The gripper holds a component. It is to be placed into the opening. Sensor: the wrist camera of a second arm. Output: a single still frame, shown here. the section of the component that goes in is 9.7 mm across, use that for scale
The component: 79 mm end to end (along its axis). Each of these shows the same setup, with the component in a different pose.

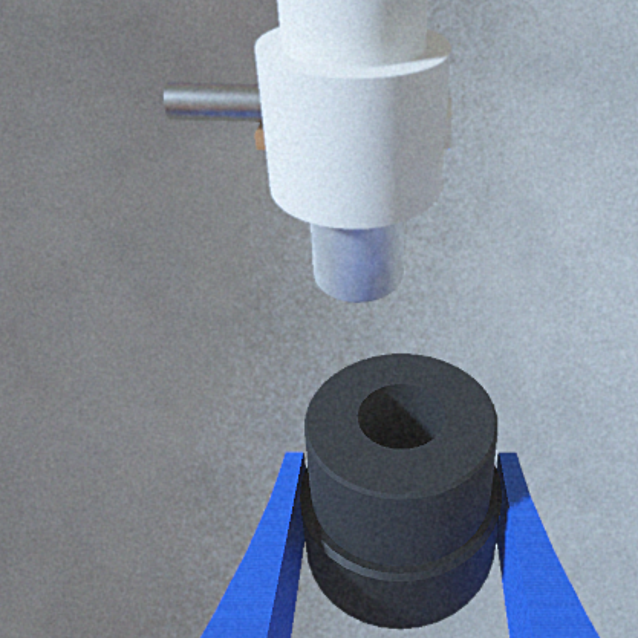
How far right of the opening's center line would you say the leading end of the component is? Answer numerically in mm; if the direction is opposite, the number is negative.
-4.7
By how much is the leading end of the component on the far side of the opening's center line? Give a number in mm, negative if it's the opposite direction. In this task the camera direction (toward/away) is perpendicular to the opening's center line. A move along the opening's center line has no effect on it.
0.2
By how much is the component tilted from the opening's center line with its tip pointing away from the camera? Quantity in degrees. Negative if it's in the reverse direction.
4
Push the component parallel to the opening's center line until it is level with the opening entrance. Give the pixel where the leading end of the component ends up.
(364, 414)
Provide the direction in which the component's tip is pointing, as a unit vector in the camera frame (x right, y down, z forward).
[-0.03, 0.82, 0.57]

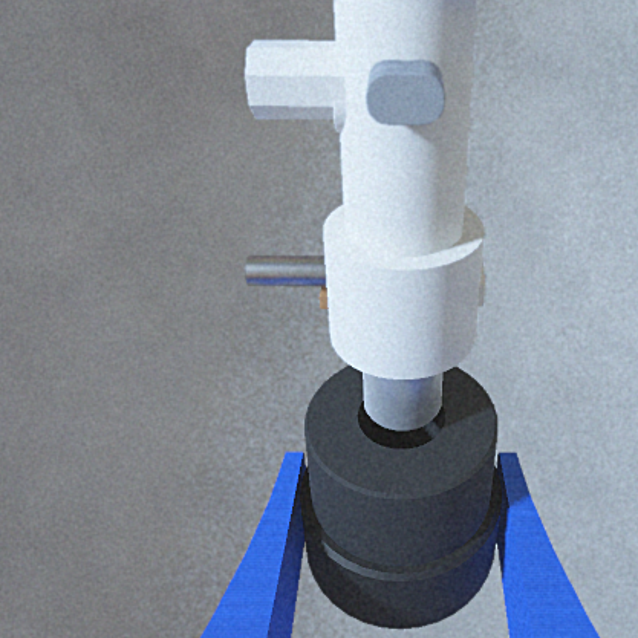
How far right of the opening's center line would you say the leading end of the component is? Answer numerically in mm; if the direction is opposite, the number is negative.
0.1
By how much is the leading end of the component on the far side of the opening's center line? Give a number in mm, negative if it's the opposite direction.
0.3
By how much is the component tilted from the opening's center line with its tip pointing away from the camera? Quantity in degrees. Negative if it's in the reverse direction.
0
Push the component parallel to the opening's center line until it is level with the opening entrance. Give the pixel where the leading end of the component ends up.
(402, 412)
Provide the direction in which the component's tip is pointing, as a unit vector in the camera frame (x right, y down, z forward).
[-0.01, 0.86, 0.51]

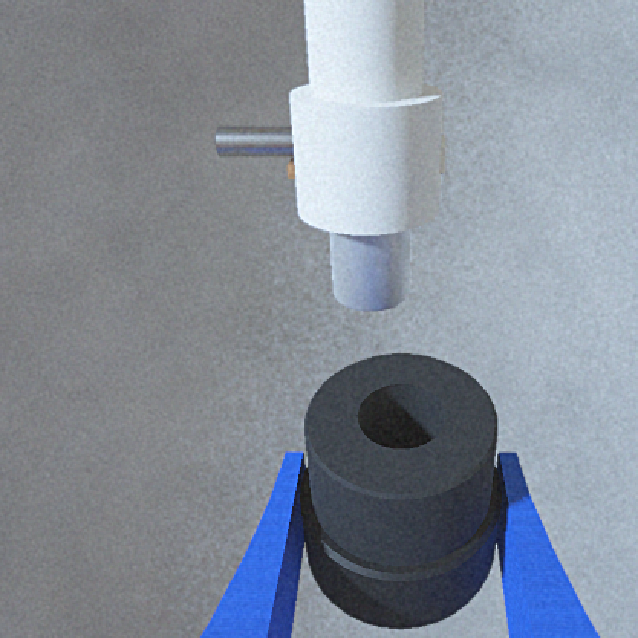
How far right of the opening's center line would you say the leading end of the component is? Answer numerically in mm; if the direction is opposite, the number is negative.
-3.6
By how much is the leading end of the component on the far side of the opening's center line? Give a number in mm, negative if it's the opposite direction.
8.2
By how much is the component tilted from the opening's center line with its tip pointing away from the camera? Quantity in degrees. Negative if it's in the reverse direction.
-7
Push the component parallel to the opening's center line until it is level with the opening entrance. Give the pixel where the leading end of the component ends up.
(373, 370)
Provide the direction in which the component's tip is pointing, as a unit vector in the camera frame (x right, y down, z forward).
[0.00, 0.91, 0.40]
